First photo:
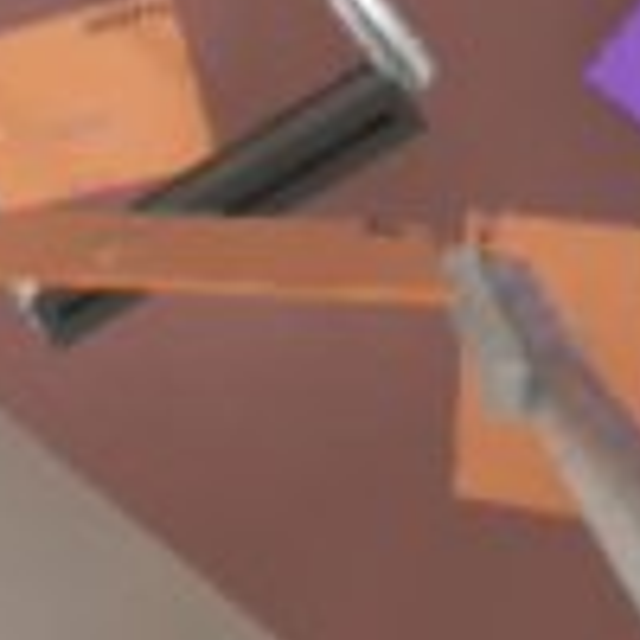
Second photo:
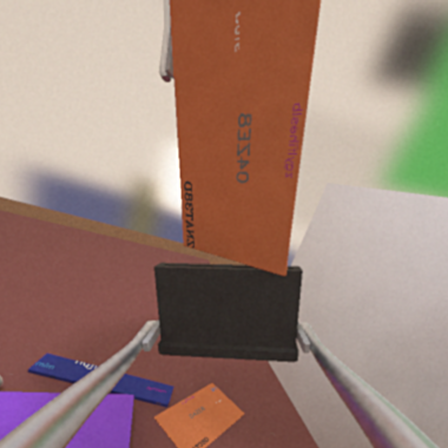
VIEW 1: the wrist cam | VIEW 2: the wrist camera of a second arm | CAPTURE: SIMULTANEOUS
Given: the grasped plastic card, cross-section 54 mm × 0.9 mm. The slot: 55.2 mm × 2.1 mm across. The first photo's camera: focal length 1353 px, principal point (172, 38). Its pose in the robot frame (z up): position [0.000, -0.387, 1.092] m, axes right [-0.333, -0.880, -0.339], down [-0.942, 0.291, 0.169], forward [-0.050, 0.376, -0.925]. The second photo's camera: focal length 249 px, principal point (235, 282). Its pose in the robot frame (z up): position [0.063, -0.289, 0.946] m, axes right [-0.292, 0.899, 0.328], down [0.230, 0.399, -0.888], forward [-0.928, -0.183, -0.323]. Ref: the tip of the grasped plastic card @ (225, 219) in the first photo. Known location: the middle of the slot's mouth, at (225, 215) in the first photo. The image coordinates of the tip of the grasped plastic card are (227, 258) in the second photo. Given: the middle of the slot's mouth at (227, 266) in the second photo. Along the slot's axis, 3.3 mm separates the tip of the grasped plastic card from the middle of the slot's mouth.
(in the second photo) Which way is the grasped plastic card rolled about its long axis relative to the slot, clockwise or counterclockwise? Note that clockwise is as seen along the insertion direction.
clockwise
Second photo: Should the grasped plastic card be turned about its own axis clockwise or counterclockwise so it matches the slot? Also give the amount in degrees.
counterclockwise, 33°
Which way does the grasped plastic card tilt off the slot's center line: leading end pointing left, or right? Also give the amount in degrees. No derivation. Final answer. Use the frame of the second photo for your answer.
left, 1°
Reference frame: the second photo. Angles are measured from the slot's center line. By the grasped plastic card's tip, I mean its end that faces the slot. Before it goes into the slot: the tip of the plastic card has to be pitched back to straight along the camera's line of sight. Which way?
Toward the lens
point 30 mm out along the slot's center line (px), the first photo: (220, 251)
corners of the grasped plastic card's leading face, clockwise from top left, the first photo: (45, 209), (413, 223), (412, 230), (45, 215)
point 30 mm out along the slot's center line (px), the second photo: (227, 191)
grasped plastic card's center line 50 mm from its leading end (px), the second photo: (230, 117)
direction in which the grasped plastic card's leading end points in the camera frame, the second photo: [-0.03, 0.91, 0.42]
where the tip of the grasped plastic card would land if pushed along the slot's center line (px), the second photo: (227, 266)
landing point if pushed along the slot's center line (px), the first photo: (225, 215)
